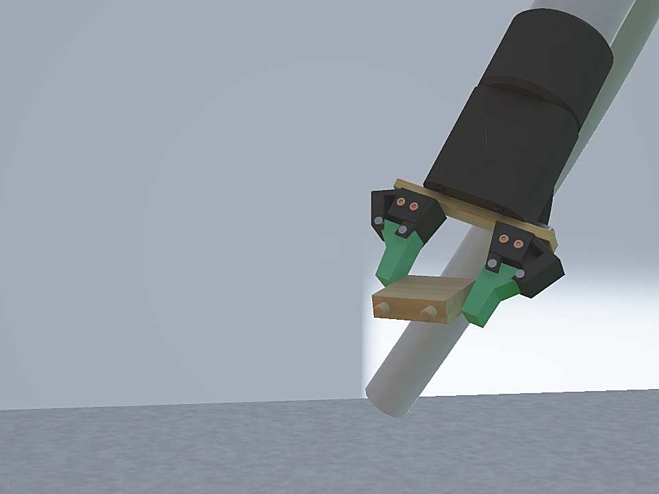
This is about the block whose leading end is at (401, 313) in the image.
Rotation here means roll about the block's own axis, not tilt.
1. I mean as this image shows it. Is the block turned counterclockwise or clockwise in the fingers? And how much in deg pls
Counterclockwise, 18°
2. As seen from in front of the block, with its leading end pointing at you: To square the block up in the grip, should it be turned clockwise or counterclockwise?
Clockwise
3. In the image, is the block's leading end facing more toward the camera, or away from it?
Toward
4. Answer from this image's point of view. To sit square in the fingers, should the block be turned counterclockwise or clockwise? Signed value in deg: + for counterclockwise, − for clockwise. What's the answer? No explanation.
-18
